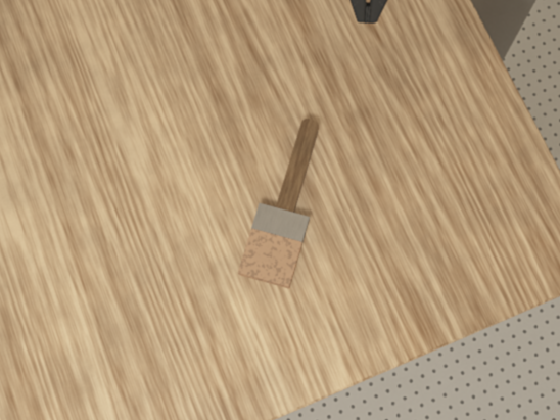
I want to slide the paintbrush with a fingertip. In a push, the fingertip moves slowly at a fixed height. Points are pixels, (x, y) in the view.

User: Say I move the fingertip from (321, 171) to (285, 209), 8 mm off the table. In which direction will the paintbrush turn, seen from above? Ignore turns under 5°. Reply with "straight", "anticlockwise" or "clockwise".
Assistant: anticlockwise
